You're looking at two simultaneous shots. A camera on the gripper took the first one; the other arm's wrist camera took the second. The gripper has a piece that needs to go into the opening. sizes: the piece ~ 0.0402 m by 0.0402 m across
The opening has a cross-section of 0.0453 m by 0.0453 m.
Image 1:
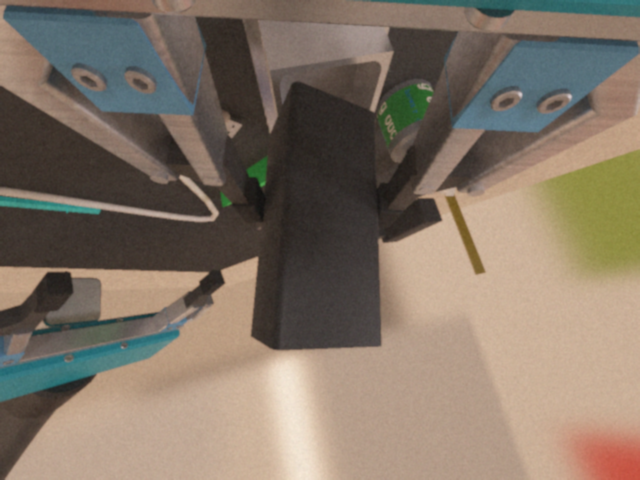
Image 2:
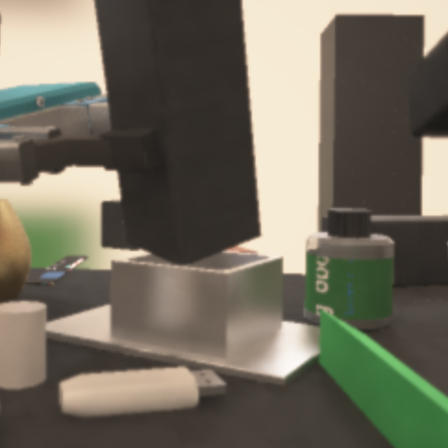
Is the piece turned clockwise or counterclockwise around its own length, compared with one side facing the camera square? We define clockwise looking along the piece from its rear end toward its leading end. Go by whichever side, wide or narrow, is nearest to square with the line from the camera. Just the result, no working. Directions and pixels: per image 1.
Clockwise

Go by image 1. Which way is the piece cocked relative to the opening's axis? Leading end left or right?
Right

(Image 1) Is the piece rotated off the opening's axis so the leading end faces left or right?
Right

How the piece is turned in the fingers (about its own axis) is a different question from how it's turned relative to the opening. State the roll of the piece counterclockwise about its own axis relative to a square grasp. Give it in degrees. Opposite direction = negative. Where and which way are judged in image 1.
-23

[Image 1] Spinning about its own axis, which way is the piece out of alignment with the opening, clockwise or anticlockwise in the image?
It's out clockwise.

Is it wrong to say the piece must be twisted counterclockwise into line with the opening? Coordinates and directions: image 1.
No

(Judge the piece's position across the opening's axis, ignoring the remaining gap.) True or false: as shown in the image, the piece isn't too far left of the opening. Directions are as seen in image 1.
False
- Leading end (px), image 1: (318, 126)
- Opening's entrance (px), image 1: (328, 109)
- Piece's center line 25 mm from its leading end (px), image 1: (317, 172)
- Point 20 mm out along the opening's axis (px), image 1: (338, 142)
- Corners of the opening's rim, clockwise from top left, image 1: (278, 75), (384, 59), (363, 131), (288, 145)
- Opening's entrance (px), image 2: (200, 258)
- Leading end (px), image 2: (192, 238)
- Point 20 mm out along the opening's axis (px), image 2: (200, 208)
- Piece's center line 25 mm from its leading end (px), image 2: (186, 177)
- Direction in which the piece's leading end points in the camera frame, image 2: [0.10, 0.97, 0.23]
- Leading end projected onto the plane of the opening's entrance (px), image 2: (192, 260)
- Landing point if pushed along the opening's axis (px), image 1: (315, 112)

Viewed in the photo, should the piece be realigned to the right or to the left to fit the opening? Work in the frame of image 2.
Right

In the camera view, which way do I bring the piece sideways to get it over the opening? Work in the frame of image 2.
To the right

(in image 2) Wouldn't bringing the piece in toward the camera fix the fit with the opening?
No

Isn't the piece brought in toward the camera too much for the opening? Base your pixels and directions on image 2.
Yes
